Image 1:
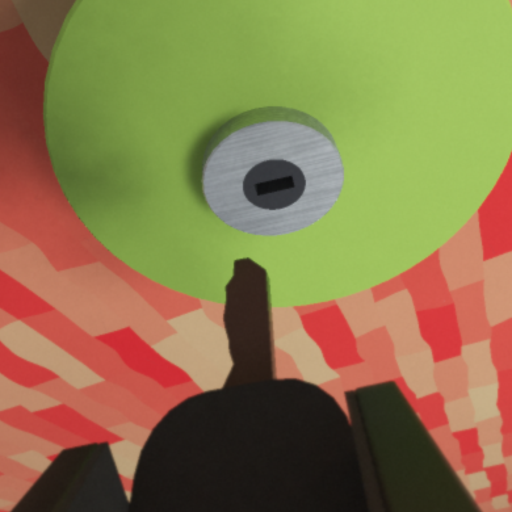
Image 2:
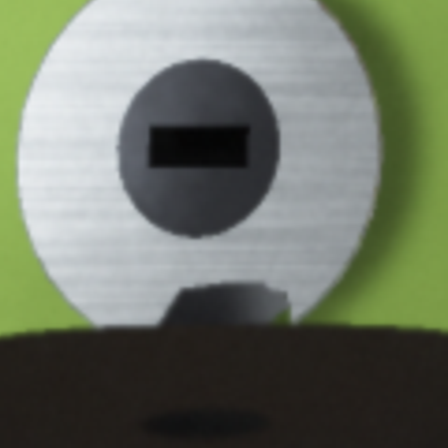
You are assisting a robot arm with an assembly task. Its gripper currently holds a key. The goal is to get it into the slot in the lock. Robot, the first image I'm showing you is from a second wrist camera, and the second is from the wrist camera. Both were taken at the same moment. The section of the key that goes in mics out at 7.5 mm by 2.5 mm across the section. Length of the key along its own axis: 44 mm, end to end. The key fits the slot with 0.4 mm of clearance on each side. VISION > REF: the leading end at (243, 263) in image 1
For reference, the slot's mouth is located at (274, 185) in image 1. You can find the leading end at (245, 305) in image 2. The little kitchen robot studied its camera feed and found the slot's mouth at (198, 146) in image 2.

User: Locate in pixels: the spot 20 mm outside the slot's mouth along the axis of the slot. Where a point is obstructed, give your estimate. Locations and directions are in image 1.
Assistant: (284, 254)
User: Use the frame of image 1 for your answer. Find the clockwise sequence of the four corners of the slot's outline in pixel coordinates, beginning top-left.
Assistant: (253, 184), (291, 175), (294, 187), (257, 195)
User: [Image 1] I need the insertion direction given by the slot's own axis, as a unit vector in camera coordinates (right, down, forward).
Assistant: [-0.12, -0.65, 0.75]
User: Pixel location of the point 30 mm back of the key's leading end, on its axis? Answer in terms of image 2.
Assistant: (219, 421)
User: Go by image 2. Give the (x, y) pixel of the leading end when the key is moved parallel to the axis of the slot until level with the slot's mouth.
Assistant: (268, 242)
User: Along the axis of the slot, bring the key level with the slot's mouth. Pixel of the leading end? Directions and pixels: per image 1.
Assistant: (238, 165)
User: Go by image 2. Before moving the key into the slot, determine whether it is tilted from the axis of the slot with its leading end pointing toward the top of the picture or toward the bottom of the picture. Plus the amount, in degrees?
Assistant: Down, 2 degrees
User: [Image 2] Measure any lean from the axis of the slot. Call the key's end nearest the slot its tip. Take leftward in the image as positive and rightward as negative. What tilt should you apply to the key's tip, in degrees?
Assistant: -2°
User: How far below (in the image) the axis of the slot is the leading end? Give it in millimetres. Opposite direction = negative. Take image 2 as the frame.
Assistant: 7.0
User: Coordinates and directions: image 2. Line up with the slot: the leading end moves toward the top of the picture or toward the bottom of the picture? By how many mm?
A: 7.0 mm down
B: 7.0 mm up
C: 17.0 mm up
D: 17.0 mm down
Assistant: B
